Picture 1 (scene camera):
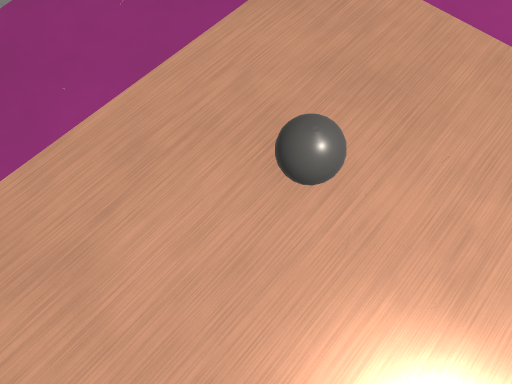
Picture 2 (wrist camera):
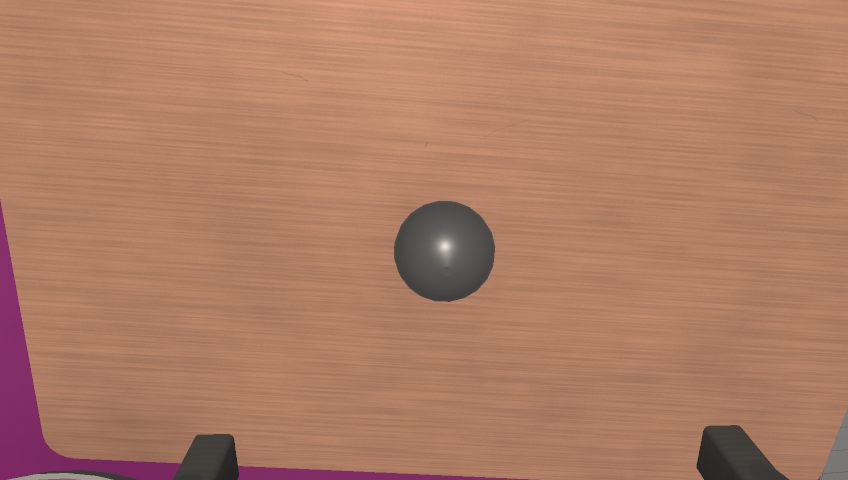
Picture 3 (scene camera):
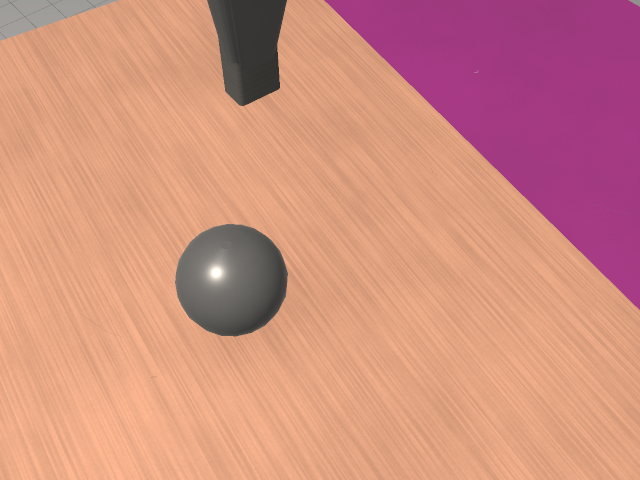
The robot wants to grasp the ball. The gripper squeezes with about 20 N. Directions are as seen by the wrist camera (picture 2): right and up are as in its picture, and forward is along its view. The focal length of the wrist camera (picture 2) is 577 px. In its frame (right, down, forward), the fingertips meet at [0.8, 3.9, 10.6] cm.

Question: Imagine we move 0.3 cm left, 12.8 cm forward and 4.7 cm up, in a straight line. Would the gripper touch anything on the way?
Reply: No.

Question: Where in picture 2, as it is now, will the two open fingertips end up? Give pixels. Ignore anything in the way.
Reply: [332, 221] and [542, 219]

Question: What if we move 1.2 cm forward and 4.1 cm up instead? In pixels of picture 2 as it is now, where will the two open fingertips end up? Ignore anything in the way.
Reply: [255, 231] and [671, 227]

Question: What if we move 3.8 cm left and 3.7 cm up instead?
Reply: [31, 253] and [496, 248]

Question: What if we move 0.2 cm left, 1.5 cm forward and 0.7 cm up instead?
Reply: [250, 392] and [653, 386]
